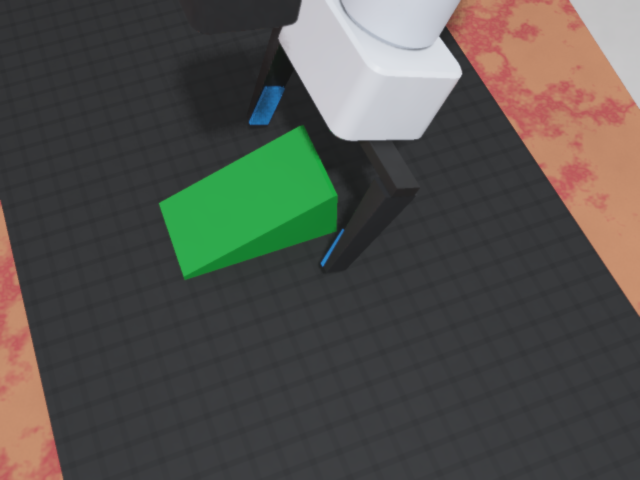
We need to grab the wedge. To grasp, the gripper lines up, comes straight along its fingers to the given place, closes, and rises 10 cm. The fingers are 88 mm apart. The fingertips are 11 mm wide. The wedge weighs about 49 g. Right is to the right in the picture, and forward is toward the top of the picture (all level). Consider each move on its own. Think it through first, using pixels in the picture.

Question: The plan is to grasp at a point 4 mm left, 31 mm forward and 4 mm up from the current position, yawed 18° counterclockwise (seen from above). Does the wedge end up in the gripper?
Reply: Open fingertips: (229, 85) and (345, 188)
Their height above the table: 13 mm
Way in: clear.
The fingers overlap it by 15 mm from their tips.
They only catch its edge, so the first finger pushes it aside.
Answer: No

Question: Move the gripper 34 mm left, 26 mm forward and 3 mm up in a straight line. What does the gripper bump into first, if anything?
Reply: Path of the gripper's tip: (292, 190) to (225, 143)
Height above the table: 9 mm to 12 mm
After 24 mm, a finger hits the wedge at (314, 206).
Answer: The wedge

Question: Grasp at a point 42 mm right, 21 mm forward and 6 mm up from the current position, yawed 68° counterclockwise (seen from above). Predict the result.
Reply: Open fingertips: (288, 149) and (469, 146)
Their height above the table: 15 mm
Way in: a finger hits the wedge at (286, 133).
Answer: A finger hits the wedge on the way in.

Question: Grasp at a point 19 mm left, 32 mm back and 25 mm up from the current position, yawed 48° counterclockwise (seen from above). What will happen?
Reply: Open fingertips: (151, 190) and (341, 243)
Their height above the table: 34 mm
Way in: clear.
Between the pads: nothing. They close 16 mm to the side of it.
Answer: The fingers miss it, and close on air.

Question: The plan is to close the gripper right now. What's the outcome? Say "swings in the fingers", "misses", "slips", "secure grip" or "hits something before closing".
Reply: Open fingertips: (259, 125) and (329, 262)
Their height above the table: 9 mm
Way in: clear.
The fingers overlap it by 24 mm from their tips.
Width at the pads: 43 mm
Once gripped, the pads press on it head-on.
Weight: about 49 g
Center of mass: (266, 200)
The pads can hold that.
Answer: secure grip

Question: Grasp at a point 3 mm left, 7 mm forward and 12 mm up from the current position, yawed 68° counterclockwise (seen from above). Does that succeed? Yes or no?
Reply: Open fingertips: (193, 164) and (380, 160)
Their height above the table: 22 mm
Way in: clear.
The fingers overlap it by 11 mm from their tips.
They meet a corner or a slope.
That's too steep for friction to hold.
Answer: No
